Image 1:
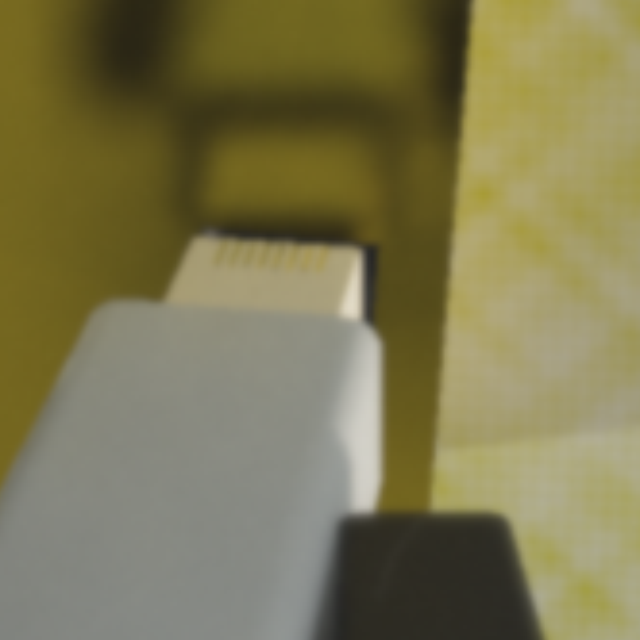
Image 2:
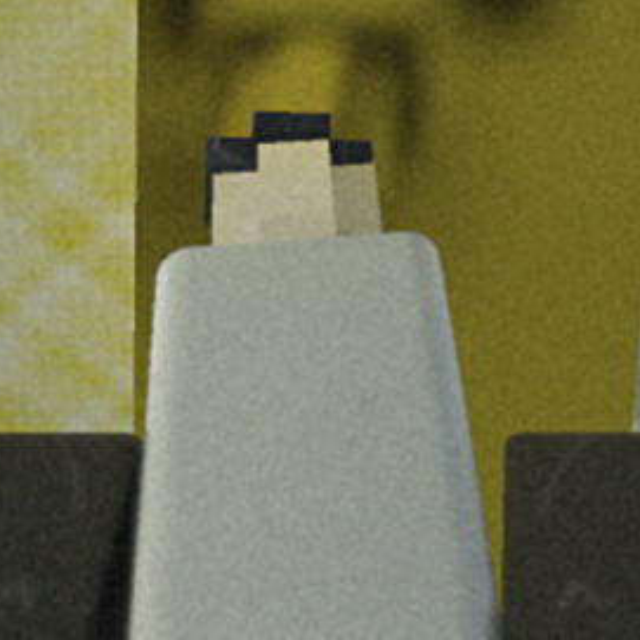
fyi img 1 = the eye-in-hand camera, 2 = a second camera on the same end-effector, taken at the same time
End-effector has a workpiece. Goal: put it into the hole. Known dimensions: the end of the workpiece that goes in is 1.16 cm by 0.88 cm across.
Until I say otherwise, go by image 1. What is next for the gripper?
Swing the workpiece's back end 4.1° right, pivoting on its leading end. Turn it 3.6° clockwise, as seen from its back end. Move the workpiece 0.7 mm right and 0.8 mm to the far side. Then slide it straight in.
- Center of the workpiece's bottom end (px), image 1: [277, 284]
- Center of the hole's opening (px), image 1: [288, 283]
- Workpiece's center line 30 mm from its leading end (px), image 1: [183, 542]
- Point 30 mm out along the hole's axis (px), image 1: [234, 544]
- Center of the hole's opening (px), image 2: [289, 183]
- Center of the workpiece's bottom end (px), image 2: [295, 207]
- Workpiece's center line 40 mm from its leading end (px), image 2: [314, 586]
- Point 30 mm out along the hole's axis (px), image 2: [264, 433]
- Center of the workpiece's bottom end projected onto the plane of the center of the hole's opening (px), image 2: [296, 194]
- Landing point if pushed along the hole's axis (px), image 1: [280, 270]
